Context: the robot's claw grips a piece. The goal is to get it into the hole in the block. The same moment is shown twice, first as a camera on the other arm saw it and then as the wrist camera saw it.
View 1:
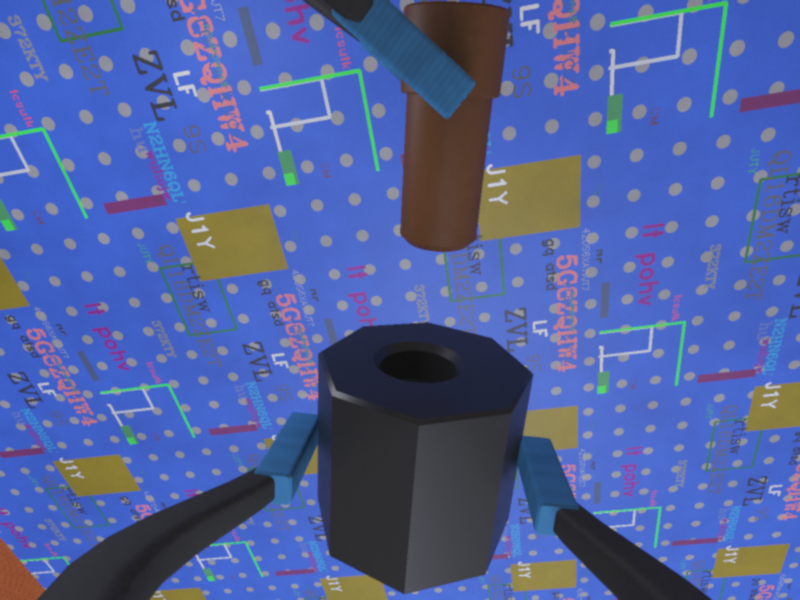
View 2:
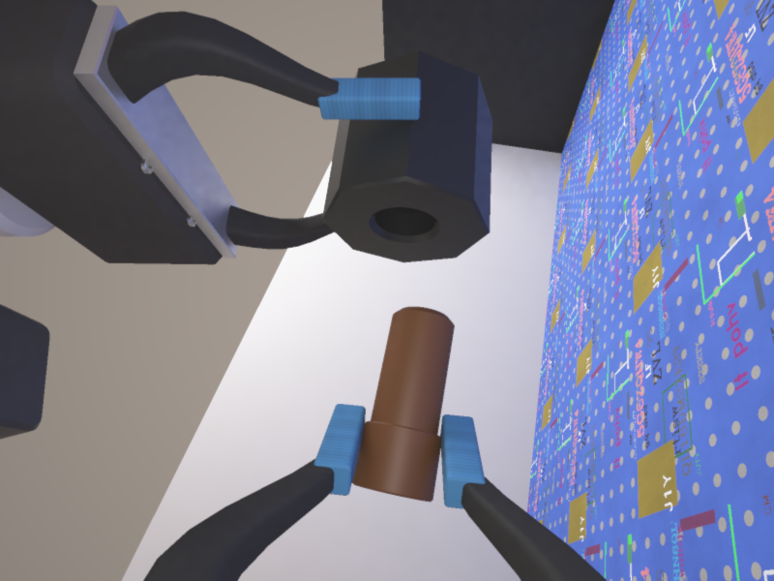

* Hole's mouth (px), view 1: (418, 360)
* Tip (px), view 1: (437, 241)
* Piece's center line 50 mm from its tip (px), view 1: (455, 19)
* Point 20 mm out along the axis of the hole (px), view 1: (424, 288)
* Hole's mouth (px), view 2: (404, 226)
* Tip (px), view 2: (424, 315)
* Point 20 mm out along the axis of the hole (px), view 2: (398, 281)
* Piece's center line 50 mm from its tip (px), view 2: (393, 485)
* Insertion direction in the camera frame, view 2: [0.10, -0.93, 0.36]
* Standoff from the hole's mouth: 29.9 mm
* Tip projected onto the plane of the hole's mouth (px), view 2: (430, 231)
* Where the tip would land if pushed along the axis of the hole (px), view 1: (428, 346)

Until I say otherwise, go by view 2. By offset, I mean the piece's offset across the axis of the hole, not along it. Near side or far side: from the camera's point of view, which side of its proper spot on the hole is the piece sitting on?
Far side

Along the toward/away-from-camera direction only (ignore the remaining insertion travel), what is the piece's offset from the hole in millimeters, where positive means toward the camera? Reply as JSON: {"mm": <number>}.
{"mm": -2.1}

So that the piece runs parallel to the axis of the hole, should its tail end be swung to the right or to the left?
Right

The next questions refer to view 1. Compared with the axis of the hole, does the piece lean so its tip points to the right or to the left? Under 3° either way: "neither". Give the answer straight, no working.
neither
